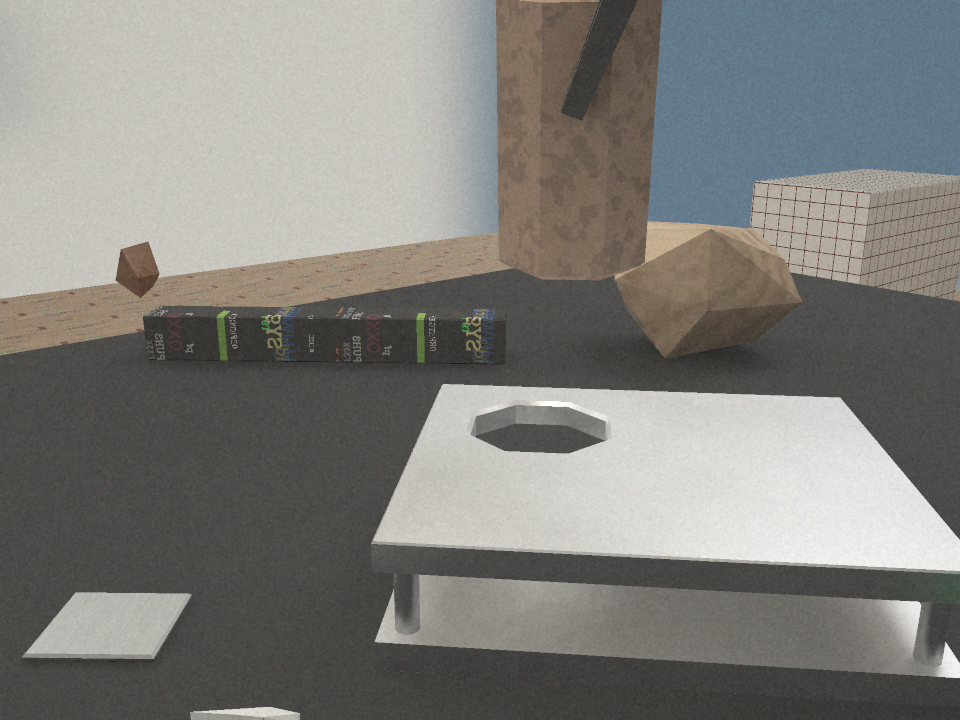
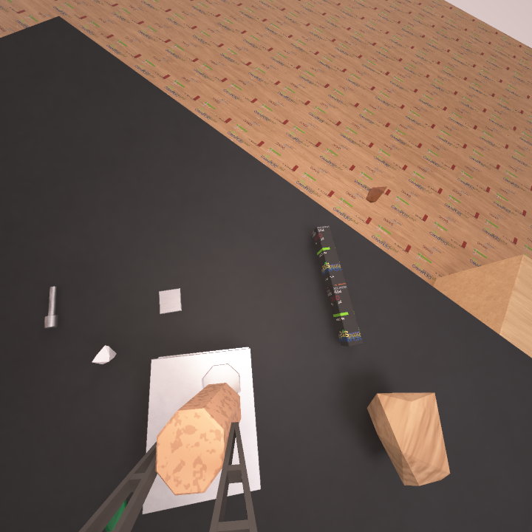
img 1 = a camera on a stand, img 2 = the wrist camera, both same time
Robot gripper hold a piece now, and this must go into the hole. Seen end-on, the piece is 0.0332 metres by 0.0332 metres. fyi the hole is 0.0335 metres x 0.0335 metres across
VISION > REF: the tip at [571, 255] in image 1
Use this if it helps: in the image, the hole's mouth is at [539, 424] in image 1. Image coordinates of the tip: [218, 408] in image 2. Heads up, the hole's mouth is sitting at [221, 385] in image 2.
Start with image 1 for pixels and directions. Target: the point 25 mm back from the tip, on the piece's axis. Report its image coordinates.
[574, 149]

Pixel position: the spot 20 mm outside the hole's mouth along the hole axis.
[541, 348]

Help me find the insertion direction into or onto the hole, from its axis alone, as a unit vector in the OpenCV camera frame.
[0.00, 0.95, 0.30]

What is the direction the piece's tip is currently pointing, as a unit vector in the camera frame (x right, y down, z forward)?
[0.02, 0.89, 0.46]

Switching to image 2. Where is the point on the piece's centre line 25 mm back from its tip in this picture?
[208, 422]

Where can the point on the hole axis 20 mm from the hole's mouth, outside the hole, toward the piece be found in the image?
[220, 390]

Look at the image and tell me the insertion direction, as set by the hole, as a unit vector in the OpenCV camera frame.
[-0.12, 0.32, 0.94]

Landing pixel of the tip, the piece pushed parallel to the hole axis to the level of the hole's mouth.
[221, 393]

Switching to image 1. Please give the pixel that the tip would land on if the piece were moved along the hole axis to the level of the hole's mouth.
[565, 426]

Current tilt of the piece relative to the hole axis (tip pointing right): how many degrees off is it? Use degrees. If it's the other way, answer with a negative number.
0

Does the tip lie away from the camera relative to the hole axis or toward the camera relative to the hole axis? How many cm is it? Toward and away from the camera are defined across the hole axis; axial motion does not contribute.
0.03 cm toward

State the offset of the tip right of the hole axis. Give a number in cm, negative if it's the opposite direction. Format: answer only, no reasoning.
0.66

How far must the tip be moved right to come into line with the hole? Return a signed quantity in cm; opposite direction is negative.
-0.66

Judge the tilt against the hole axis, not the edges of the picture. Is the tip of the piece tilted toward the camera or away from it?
away

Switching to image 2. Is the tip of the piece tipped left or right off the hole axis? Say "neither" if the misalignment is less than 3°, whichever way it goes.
right

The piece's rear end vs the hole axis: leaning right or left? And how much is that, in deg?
10° left

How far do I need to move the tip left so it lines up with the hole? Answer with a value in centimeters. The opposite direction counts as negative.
0.05
